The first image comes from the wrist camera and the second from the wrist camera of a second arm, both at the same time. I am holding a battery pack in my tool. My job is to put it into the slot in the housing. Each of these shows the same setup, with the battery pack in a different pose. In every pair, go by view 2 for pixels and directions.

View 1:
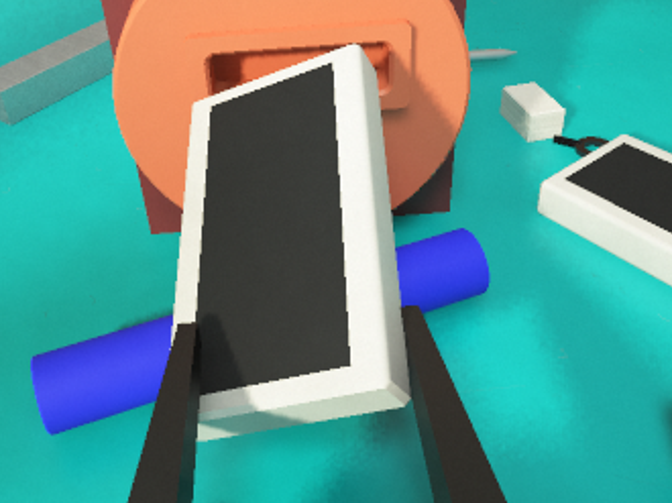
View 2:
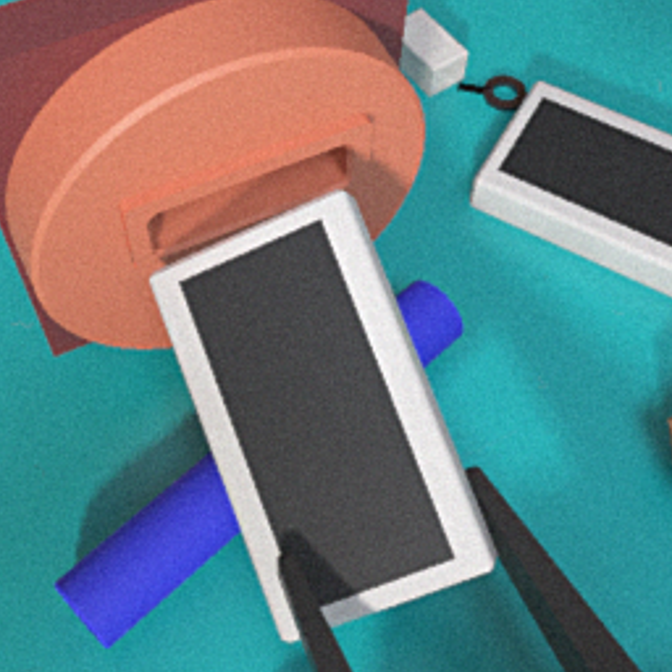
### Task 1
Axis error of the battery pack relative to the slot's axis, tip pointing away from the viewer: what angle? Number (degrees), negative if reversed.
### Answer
-19
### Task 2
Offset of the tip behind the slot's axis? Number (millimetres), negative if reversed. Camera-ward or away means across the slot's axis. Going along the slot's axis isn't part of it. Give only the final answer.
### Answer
-2.9
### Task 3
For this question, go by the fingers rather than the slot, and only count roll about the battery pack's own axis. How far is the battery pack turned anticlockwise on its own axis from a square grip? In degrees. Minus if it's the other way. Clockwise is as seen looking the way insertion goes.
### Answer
25
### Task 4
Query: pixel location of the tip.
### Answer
(250, 235)
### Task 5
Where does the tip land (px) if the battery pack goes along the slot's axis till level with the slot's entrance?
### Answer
(233, 204)

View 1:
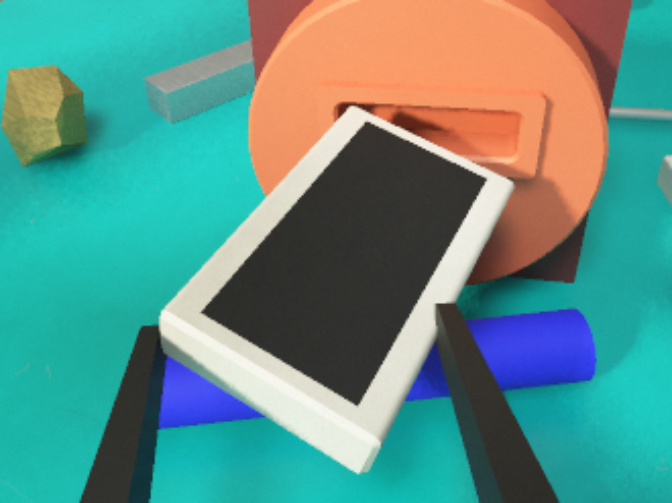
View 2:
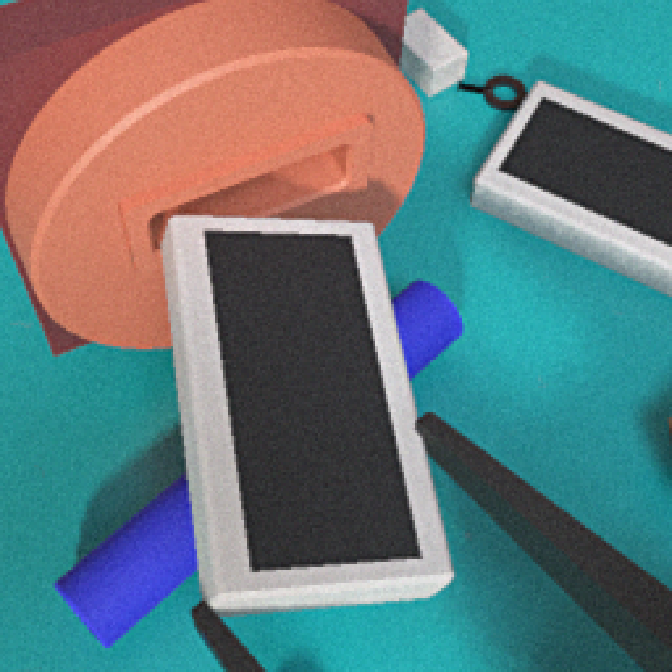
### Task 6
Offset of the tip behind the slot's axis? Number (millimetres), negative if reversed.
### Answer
4.5
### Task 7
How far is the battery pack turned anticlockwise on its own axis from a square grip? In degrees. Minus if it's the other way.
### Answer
-14
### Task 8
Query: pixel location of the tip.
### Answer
(268, 232)
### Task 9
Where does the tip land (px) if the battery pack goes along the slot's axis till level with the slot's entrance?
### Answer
(256, 211)
